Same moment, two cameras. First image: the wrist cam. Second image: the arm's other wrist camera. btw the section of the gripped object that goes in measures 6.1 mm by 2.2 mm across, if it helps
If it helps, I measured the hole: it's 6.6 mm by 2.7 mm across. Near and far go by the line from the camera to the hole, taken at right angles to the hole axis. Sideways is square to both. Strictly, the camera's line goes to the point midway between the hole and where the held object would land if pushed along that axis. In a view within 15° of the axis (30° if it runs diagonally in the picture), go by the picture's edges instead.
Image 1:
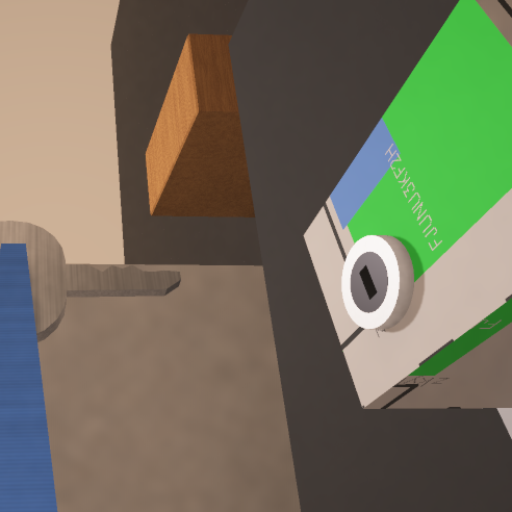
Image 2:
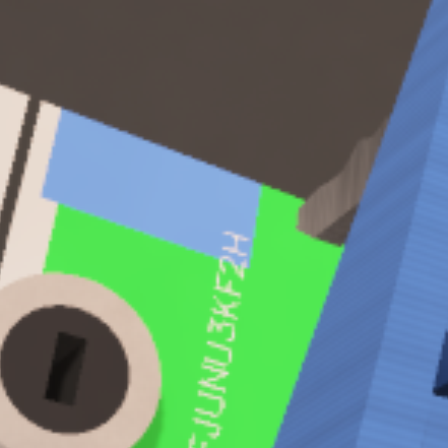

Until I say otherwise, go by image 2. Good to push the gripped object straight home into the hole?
Not yet. Shift the gripped object 2 mm toward the top of the picture. Then guide it straight in.

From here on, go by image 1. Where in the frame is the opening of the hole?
(368, 282)

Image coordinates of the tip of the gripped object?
(179, 279)

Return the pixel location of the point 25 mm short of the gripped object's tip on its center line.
(46, 280)

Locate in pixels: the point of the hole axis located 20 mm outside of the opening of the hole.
(268, 281)

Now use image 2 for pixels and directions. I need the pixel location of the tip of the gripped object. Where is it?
(310, 222)

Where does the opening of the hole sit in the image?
(65, 368)

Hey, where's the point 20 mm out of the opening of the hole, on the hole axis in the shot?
(172, 288)

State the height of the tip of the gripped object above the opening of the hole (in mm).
38 mm

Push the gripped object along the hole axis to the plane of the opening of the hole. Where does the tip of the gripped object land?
(85, 386)

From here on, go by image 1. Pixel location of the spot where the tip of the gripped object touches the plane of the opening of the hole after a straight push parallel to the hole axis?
(375, 280)
